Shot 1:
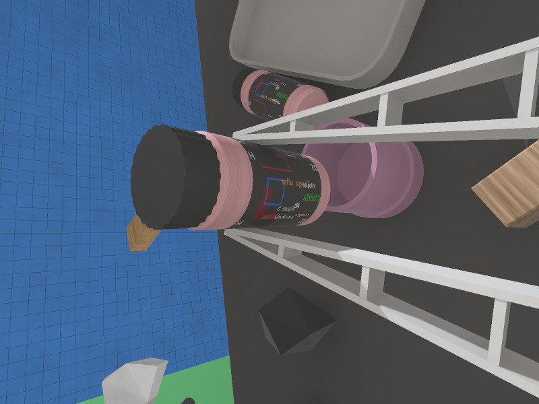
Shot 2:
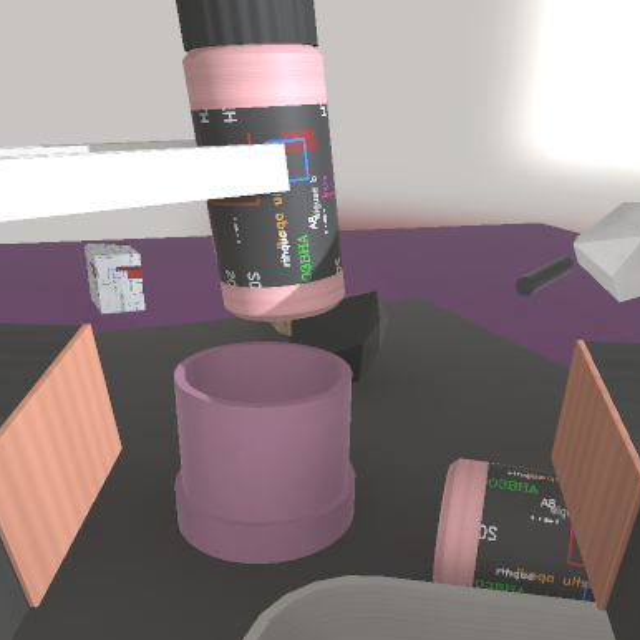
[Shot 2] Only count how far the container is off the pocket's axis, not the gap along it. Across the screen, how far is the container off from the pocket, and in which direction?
5.7 mm to the right
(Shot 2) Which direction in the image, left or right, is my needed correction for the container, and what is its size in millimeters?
Left, 5.7 mm
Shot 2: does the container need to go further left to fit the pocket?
yes
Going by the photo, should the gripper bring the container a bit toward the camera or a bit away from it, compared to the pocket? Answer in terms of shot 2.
A bit toward the camera, 14.1 mm.
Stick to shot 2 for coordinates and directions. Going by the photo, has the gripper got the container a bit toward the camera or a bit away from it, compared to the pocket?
A bit away from the camera, 14.1 mm.
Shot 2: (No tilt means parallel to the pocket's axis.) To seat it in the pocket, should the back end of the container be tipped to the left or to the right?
right
